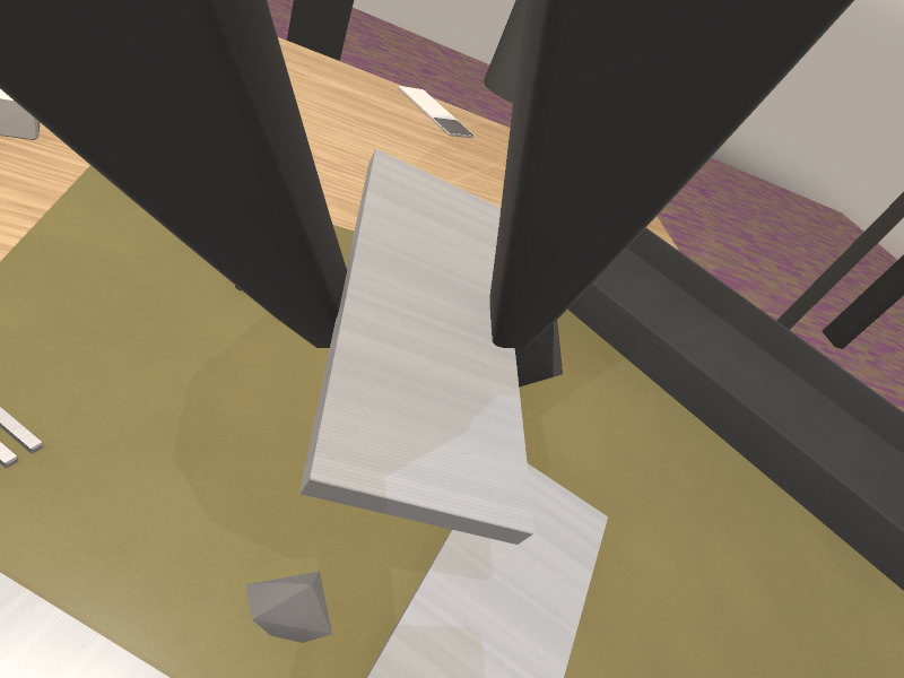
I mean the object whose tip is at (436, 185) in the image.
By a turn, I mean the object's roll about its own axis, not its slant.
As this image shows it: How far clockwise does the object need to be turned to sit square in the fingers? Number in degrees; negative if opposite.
-28
